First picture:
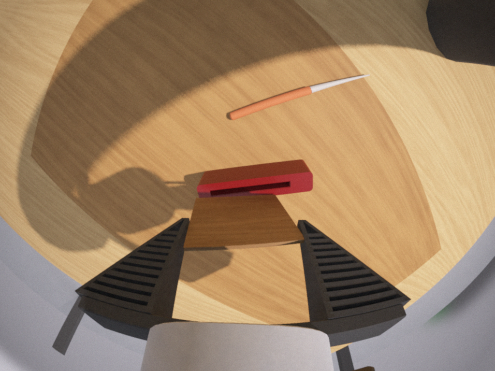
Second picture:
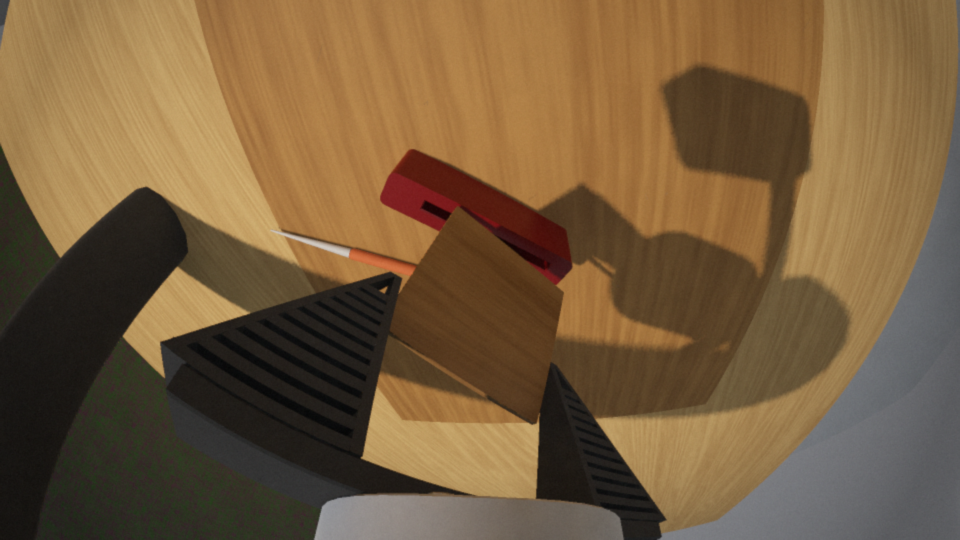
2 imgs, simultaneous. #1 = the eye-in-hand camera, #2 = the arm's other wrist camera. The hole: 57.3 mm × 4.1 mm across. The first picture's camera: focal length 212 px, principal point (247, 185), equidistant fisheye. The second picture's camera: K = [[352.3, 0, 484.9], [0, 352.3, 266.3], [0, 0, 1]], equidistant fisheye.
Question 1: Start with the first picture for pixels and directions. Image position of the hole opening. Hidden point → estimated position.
(249, 189)

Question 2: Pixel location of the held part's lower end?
(235, 197)

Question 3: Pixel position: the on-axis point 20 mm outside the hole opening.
(249, 204)

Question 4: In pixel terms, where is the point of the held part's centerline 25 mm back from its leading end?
(239, 213)

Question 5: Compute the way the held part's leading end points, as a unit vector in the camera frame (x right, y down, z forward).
[-0.12, -0.31, 0.94]

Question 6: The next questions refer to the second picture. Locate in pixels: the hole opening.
(488, 237)

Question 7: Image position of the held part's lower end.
(512, 252)

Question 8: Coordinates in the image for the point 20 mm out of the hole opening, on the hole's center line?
(483, 269)

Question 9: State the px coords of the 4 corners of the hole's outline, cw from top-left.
(425, 201), (550, 264), (544, 270), (421, 209)

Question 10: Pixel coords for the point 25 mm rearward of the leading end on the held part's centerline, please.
(495, 297)

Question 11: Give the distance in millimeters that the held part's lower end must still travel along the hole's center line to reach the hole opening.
5.4 mm

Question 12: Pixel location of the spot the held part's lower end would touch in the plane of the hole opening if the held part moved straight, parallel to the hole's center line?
(512, 243)

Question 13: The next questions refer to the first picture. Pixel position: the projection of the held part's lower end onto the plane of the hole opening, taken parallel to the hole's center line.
(236, 193)

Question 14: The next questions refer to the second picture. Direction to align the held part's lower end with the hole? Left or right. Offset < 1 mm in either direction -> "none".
left

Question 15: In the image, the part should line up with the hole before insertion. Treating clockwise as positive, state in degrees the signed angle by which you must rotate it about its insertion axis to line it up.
-8°

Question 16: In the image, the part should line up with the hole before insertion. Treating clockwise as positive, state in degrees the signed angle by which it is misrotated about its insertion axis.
+8°

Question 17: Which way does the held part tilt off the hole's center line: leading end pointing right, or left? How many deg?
right, 11°

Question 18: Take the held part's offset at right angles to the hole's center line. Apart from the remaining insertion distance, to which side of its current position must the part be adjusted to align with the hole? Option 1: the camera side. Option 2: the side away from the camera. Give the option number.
1

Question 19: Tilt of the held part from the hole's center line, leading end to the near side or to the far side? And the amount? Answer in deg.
near side, 3°

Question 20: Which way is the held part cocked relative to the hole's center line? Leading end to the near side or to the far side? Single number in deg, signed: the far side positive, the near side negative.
-3

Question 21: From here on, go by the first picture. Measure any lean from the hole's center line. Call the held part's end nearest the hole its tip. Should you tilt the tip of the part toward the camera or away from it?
toward

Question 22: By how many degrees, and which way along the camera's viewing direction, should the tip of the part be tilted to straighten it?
9° toward the camera
